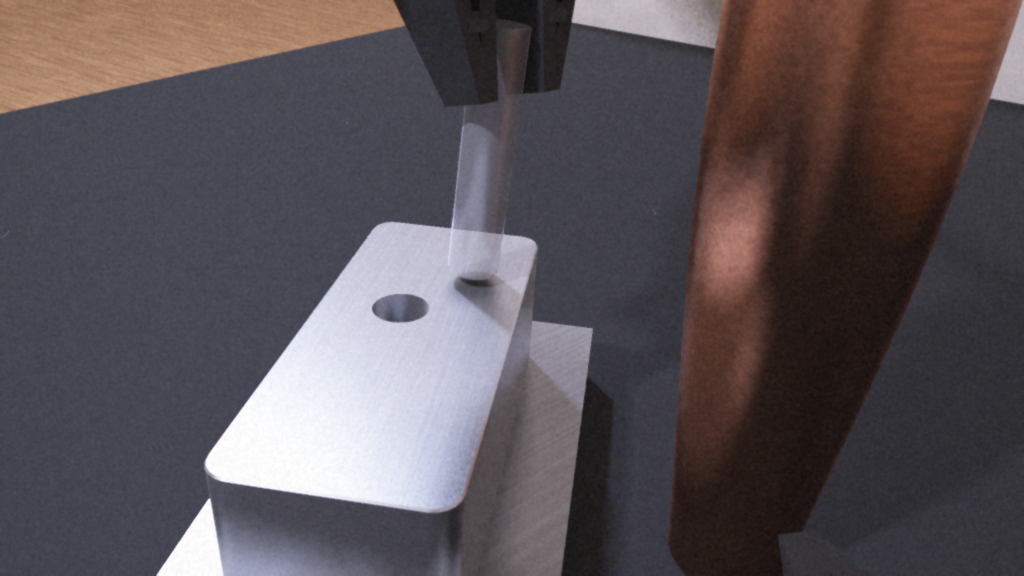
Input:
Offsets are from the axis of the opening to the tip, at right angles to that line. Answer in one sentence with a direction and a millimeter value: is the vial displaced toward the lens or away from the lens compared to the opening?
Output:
It is displaced 13 mm away from the lens.
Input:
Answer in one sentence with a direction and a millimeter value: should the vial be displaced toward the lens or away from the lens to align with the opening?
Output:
It should be displaced 13 mm toward the lens.
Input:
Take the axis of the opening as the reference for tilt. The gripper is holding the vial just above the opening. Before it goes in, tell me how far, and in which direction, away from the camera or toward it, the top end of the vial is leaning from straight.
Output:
3 degrees, away from the camera
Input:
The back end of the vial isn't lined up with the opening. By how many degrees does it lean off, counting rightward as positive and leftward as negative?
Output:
+5°
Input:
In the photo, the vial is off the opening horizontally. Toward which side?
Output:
The right side
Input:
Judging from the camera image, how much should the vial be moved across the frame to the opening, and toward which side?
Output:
15 mm toward the left
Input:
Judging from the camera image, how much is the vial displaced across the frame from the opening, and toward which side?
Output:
15 mm toward the right
